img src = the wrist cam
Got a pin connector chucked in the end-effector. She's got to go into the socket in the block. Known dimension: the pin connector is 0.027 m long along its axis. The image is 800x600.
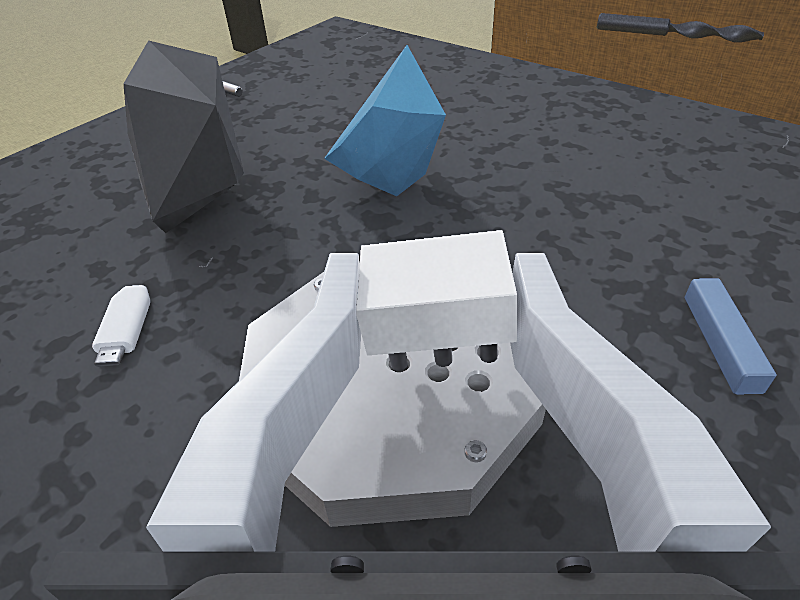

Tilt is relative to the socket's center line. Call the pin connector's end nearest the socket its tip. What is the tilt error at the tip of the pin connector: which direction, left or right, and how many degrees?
Right, 6°

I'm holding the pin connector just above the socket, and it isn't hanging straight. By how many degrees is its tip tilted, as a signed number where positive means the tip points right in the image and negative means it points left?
6°

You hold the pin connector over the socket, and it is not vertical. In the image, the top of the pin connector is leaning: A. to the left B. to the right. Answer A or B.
A

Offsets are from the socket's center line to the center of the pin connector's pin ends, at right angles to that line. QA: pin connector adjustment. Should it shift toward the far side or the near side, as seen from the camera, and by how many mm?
Far side, 6.0 mm

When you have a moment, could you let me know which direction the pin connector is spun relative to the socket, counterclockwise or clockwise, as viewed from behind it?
Counterclockwise
